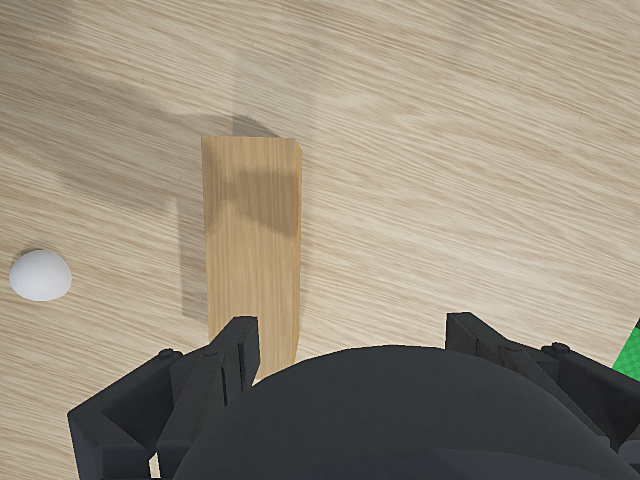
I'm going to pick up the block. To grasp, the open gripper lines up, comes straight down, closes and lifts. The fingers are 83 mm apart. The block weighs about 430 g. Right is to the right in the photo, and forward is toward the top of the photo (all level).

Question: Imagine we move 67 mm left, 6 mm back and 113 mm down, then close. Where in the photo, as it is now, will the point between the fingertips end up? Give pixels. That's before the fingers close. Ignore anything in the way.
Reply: (258, 276)

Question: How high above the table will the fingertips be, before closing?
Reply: 32 mm

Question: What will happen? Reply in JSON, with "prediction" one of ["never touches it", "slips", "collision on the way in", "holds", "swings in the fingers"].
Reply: {"prediction": "holds"}

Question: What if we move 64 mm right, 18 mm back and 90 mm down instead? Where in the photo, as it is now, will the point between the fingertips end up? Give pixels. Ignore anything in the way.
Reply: (426, 301)

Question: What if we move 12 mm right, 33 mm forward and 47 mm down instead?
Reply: (366, 245)

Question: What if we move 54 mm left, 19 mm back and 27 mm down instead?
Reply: (249, 344)
